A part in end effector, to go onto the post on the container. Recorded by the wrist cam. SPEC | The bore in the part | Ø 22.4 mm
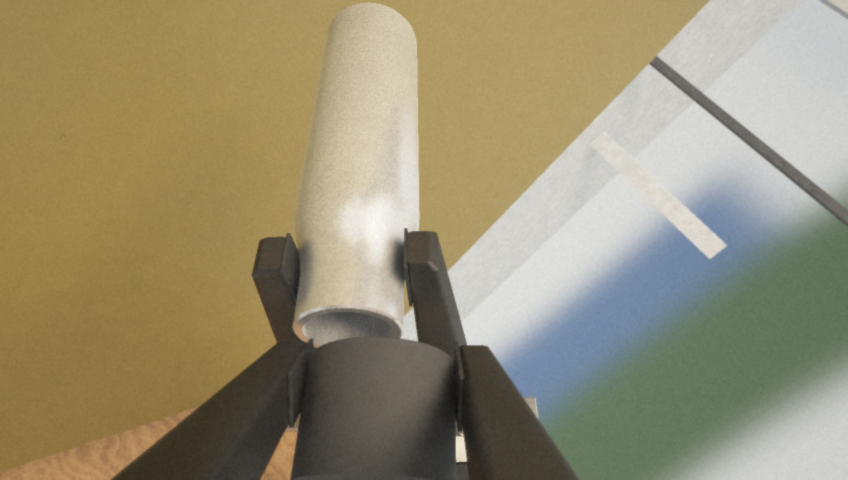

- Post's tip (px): (348, 332)
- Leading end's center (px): (382, 363)
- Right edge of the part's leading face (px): (453, 367)
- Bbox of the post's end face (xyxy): [294, 308, 401, 353]
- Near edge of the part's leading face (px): (386, 336)
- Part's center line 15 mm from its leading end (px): (376, 449)
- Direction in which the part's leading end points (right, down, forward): [0.02, -0.84, 0.55]
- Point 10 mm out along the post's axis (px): (344, 383)
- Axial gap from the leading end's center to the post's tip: 6.3 mm
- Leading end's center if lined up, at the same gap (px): (346, 363)
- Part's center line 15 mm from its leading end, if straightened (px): (379, 448)
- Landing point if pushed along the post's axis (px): (383, 332)

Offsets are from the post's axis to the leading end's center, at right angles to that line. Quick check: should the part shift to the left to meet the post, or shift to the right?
It should shift to the left.

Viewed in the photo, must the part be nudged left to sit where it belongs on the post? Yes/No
Yes

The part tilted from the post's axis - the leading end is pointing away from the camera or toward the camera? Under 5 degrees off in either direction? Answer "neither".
neither

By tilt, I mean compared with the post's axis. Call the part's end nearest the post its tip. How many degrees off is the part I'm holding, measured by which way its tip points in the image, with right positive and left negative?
2°
